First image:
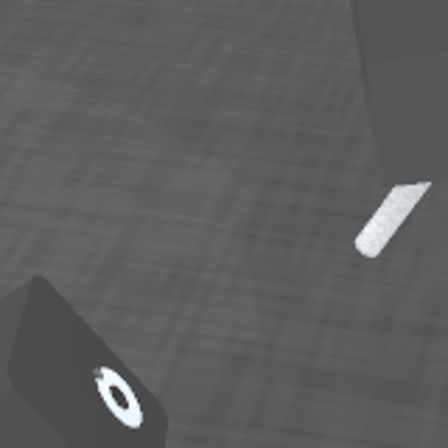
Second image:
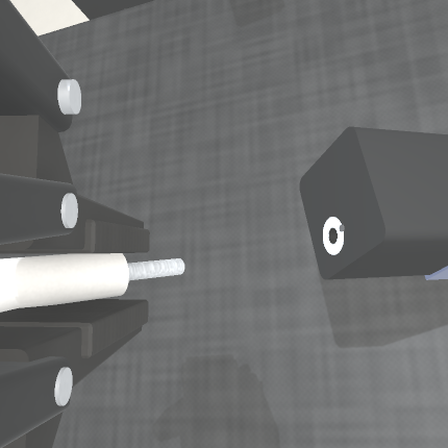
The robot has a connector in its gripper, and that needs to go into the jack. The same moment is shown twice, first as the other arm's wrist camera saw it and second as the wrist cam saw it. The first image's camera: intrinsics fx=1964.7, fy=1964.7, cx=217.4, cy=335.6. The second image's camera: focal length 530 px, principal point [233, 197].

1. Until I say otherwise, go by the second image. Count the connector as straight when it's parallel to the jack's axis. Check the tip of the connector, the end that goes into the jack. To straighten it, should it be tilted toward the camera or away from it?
Toward the camera

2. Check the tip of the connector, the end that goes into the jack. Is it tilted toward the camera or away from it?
Away from it
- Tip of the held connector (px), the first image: [363, 251]
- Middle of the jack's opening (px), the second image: [333, 235]
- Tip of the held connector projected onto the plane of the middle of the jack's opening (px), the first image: [141, 398]
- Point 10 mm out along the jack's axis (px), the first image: [169, 364]
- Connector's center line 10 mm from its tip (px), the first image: [402, 198]

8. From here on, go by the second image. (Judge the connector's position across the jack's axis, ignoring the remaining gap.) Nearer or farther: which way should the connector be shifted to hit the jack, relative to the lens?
Nearer
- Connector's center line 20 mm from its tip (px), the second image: [109, 273]

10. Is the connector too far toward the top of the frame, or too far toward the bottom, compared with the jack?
Too far toward the bottom

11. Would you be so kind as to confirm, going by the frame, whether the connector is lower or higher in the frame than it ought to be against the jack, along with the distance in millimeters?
Lower, 7 mm
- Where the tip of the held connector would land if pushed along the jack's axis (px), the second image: [329, 261]
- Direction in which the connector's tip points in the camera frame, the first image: [-0.57, 0.77, 0.28]
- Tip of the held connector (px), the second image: [181, 266]
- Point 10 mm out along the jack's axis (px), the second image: [301, 236]
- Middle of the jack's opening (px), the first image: [119, 397]
